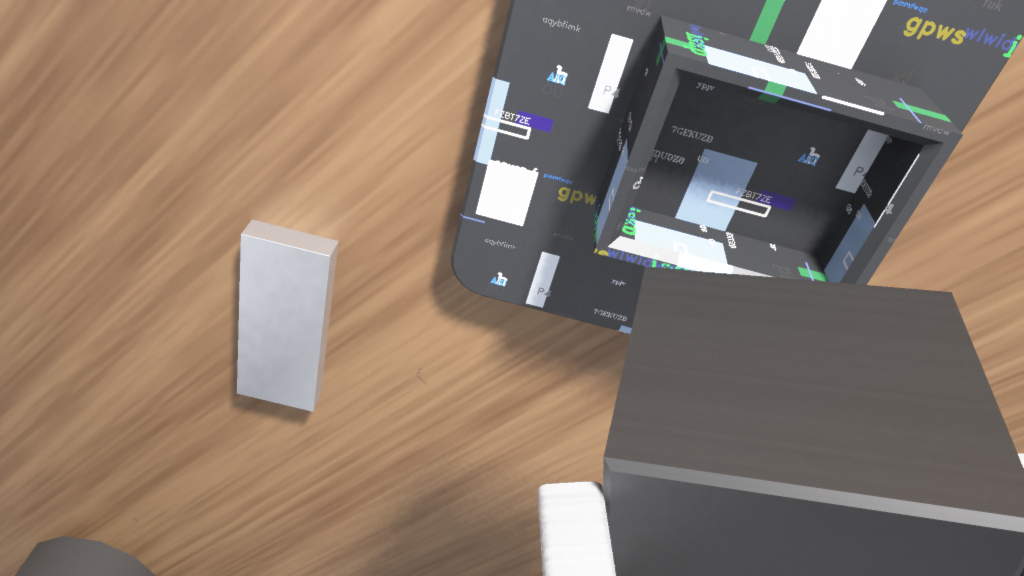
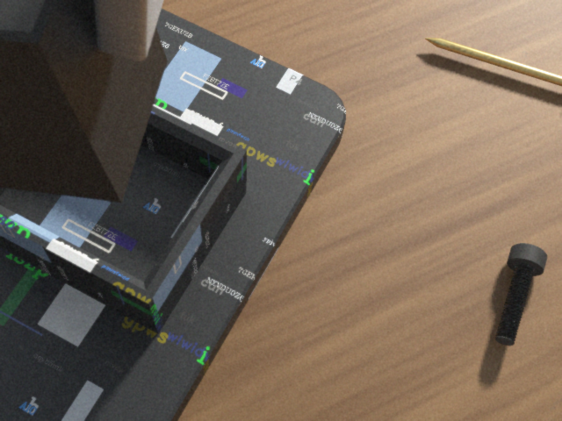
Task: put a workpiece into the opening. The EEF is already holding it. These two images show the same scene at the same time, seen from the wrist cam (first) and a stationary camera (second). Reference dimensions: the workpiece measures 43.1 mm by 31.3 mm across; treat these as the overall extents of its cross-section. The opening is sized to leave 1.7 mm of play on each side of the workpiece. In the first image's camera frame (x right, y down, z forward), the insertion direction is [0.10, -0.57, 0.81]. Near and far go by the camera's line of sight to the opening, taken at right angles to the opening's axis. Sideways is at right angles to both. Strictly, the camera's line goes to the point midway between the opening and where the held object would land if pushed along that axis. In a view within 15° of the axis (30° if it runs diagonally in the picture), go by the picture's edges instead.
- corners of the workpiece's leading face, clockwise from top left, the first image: (652, 269), (941, 293), (897, 444), (644, 411)
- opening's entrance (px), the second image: (96, 170)
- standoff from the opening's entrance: 36.9 mm

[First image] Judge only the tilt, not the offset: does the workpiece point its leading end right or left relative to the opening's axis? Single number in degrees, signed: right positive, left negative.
7.0
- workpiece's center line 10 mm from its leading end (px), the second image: (17, 86)

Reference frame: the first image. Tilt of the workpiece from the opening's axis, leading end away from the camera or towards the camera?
away
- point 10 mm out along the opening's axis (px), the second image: (89, 149)
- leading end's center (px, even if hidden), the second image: (37, 119)

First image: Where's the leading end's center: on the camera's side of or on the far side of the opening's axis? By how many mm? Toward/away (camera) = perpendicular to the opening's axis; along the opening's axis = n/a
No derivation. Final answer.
7.5 mm to the far side

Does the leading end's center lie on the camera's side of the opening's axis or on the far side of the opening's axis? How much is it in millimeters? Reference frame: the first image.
7.5 mm to the far side

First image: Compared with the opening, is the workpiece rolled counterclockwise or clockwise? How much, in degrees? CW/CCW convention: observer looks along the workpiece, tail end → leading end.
17.2° counterclockwise

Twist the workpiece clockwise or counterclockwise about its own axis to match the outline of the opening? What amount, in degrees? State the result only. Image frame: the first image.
17.2° clockwise
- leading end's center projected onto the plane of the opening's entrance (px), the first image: (744, 239)
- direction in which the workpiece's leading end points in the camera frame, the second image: [0.10, 0.48, 0.87]
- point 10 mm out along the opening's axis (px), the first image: (774, 224)

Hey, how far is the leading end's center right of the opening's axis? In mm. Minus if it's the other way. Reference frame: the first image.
-5.9
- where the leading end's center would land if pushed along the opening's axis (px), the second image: (72, 203)
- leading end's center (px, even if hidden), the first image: (777, 358)
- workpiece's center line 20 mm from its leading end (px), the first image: (781, 444)
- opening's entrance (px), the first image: (764, 198)
